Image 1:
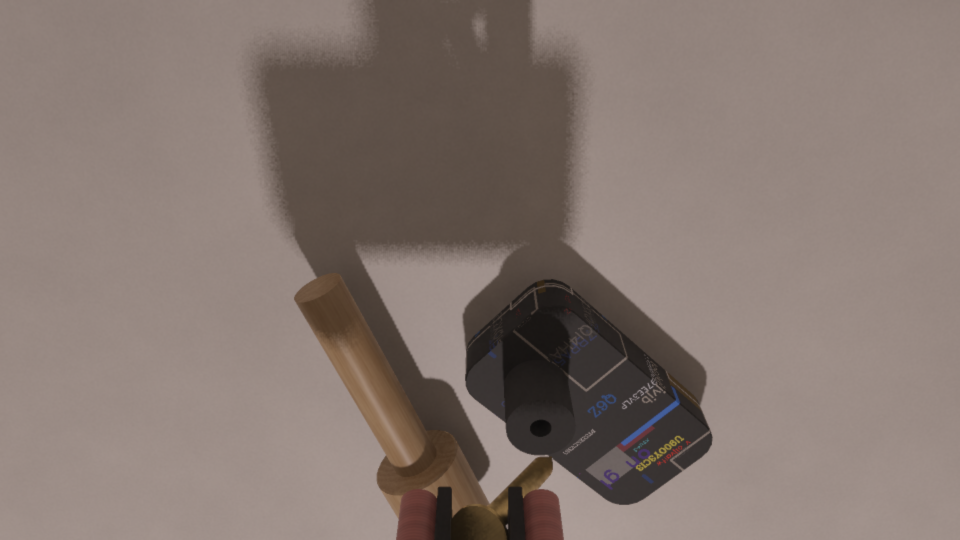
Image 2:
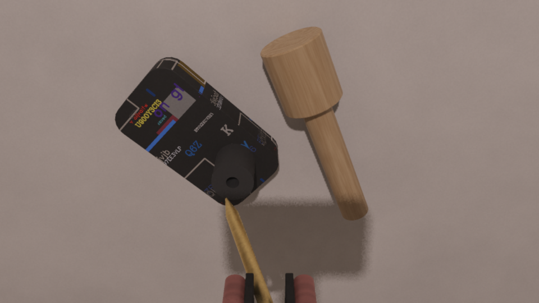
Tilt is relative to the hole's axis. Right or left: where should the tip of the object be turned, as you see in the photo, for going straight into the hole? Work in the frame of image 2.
right

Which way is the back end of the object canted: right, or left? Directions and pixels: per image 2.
It's canted right.

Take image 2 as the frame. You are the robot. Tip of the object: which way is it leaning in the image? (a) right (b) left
b

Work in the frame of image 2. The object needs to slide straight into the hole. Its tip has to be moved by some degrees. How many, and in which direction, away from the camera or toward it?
20 degrees, away from the camera.

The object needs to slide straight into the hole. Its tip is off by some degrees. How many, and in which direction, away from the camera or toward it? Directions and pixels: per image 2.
20 degrees, toward the camera.

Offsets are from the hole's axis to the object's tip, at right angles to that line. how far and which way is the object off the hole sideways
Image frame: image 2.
1.5 mm left

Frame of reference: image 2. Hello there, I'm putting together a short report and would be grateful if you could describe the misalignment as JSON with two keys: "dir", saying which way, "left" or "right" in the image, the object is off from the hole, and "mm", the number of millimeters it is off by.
{"dir": "left", "mm": 1.5}
